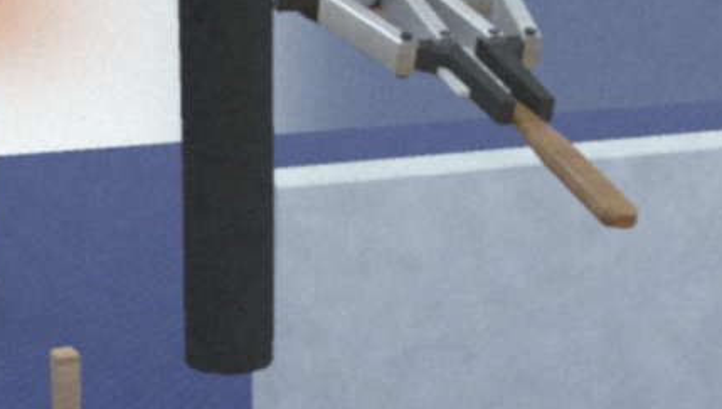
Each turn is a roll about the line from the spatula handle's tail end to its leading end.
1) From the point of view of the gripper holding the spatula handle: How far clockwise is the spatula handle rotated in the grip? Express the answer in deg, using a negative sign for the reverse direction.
-5
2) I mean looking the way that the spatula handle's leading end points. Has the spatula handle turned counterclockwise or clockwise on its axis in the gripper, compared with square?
Counterclockwise
